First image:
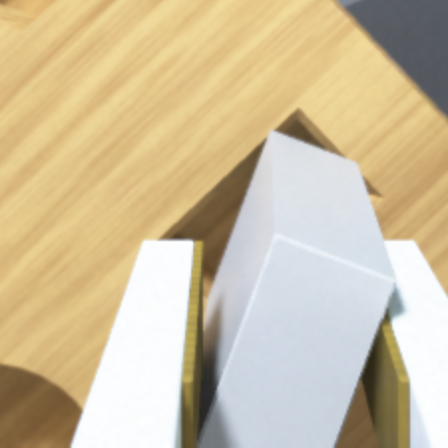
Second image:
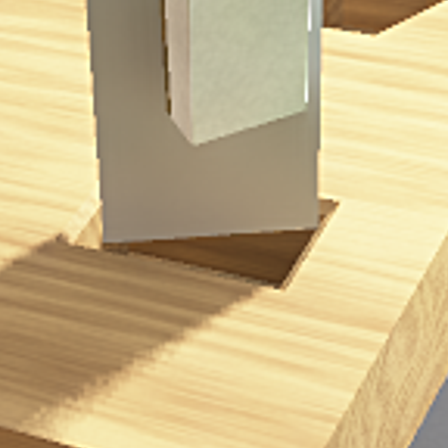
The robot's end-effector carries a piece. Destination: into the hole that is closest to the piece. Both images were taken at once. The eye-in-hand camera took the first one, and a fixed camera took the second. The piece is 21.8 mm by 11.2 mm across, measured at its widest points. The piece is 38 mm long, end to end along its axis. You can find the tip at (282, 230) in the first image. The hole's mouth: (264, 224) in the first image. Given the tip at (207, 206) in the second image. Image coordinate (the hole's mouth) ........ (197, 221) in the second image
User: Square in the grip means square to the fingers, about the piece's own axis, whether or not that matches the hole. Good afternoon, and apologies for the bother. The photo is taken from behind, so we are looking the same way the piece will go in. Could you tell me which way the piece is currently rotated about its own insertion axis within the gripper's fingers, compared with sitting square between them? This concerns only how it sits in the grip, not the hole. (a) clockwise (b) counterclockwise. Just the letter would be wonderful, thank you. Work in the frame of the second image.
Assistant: a
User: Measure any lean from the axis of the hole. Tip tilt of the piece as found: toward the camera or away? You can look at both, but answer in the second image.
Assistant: As found, the tip is tilted 2° toward the camera.
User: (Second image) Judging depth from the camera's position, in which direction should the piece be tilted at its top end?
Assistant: Toward the camera's position
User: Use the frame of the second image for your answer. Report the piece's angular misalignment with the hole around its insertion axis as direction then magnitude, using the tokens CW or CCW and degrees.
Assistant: CCW 26
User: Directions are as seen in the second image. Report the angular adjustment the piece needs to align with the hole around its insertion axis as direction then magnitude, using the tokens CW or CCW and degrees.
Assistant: CW 26
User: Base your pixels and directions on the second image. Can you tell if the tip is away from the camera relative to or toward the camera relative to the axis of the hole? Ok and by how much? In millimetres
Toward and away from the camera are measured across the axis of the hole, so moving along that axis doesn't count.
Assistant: toward, 2 mm
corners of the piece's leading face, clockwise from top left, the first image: (270, 129), (356, 162), (294, 332), (207, 298)
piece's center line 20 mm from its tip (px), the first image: (286, 295)
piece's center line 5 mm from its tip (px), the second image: (206, 166)
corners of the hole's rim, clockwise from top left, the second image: (122, 165), (326, 206), (278, 281), (70, 235)
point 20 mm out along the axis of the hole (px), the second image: (188, 60)
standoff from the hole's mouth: 3 mm
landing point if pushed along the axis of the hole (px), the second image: (208, 230)
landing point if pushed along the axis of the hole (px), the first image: (281, 221)
